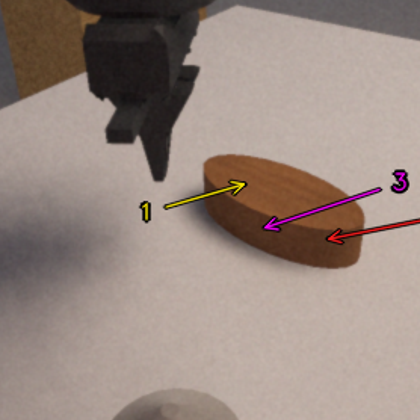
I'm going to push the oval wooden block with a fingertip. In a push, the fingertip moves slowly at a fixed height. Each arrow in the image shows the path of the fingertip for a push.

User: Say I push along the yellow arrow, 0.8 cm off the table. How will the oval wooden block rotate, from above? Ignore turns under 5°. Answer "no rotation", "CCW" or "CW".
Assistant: CW
